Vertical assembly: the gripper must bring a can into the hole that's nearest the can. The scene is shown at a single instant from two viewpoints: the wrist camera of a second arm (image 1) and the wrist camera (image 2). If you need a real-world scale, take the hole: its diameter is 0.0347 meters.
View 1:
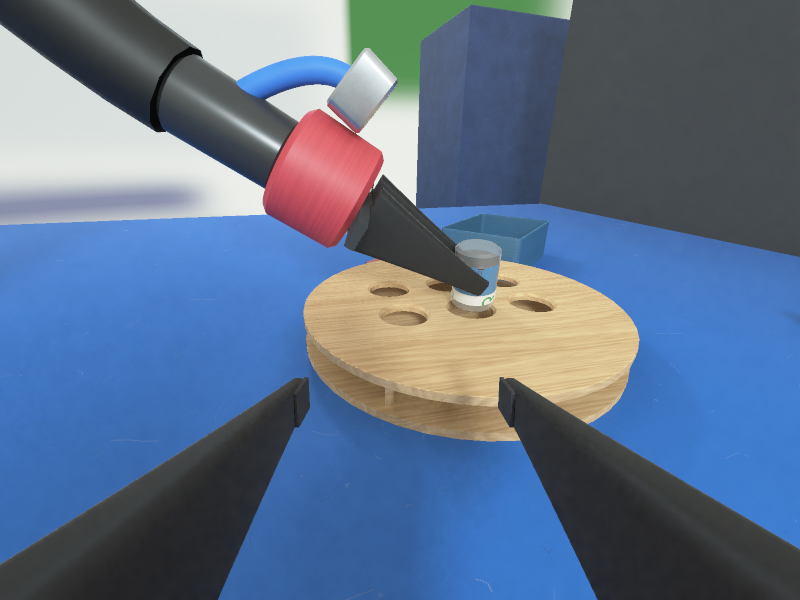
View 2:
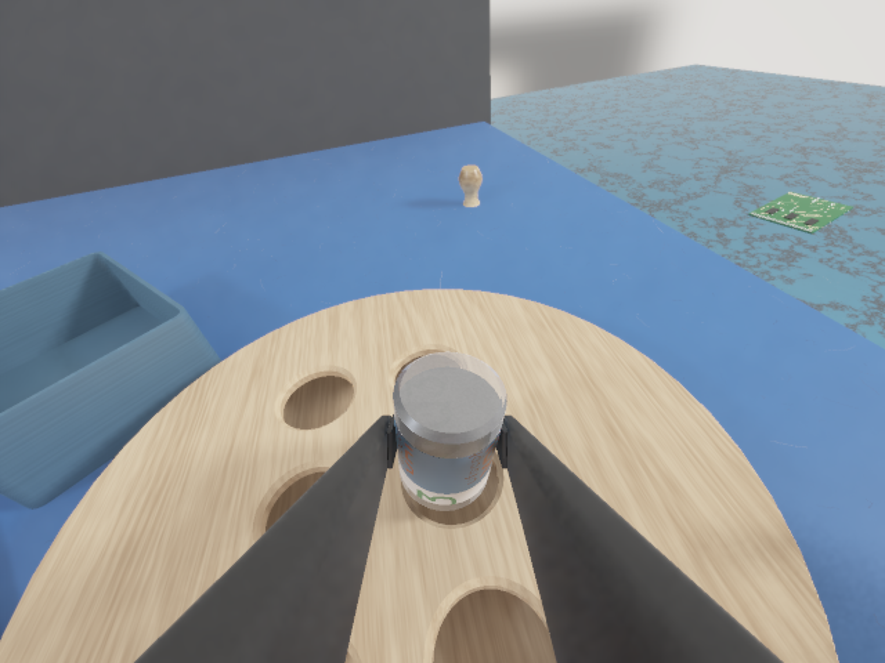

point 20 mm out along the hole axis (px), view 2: [447, 445]
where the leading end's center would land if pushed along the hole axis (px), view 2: [444, 471]
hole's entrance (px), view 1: [471, 307]
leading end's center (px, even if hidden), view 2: [443, 467]
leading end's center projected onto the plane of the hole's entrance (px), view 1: [471, 306]
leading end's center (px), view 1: [472, 302]
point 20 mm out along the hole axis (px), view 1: [473, 283]

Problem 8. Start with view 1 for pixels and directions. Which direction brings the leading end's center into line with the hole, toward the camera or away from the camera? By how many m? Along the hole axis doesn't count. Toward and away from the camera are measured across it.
toward, 0.0029 m

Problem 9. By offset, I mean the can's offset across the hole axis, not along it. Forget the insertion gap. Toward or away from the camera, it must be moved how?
Toward the camera
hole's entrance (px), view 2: [451, 474]

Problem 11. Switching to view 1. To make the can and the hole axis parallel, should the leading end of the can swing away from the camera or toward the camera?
toward
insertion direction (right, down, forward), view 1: [-0.01, 0.92, 0.40]
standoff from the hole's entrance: 0.0034 m

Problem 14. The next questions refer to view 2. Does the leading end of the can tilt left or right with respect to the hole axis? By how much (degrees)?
left, 7 deg
